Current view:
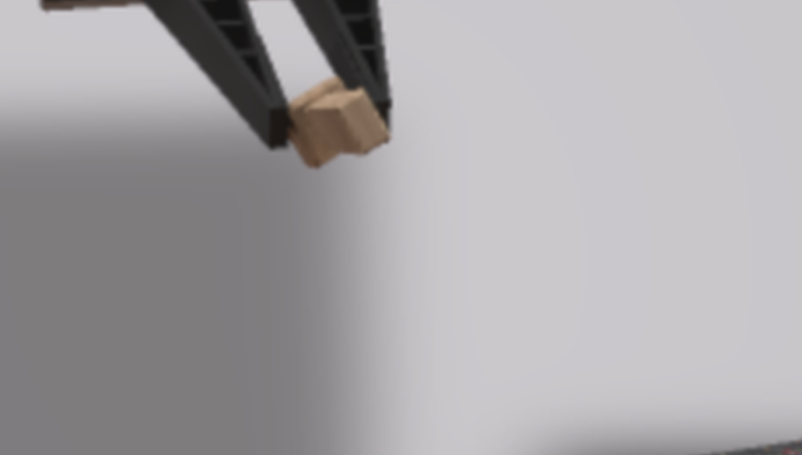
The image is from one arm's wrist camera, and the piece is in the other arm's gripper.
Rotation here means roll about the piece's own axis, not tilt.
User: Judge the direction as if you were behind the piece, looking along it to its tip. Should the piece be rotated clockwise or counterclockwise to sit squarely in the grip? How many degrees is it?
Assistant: counterclockwise, 29°
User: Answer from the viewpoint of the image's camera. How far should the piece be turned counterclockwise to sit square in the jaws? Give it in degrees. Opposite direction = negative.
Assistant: -29
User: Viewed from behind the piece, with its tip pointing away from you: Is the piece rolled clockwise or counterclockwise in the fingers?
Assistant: clockwise
